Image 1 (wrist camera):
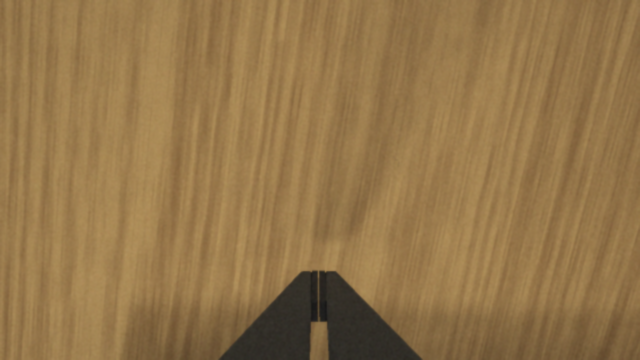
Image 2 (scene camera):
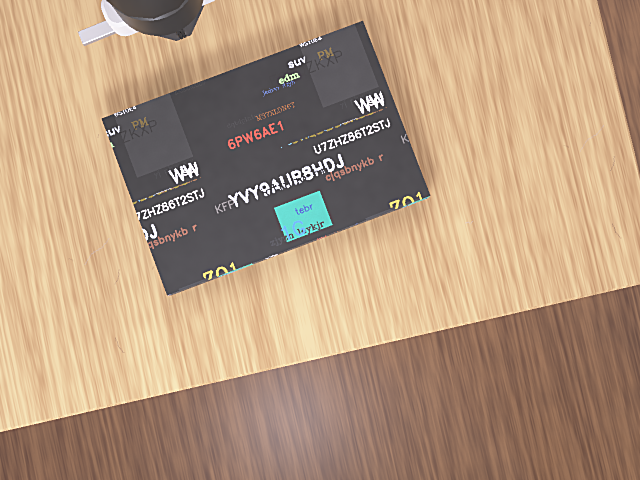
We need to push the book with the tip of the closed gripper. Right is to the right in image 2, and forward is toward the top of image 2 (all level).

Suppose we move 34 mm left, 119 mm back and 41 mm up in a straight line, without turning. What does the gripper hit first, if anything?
Nothing
